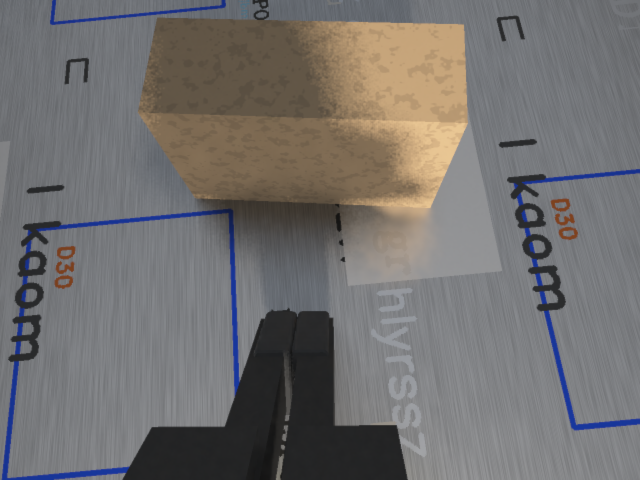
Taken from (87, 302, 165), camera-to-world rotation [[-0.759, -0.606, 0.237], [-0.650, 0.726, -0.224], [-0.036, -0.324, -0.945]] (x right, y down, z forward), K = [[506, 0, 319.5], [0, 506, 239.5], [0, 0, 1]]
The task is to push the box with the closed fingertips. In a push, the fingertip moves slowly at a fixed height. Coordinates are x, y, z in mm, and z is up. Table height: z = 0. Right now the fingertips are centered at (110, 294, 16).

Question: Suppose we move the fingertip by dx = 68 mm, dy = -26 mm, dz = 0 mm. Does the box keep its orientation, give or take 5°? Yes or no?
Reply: No

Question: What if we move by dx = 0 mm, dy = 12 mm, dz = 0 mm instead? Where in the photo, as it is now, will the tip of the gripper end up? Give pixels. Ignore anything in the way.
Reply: (270, 371)

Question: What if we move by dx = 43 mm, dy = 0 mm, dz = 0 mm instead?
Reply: (194, 248)

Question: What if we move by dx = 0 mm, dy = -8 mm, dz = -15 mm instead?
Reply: (317, 327)
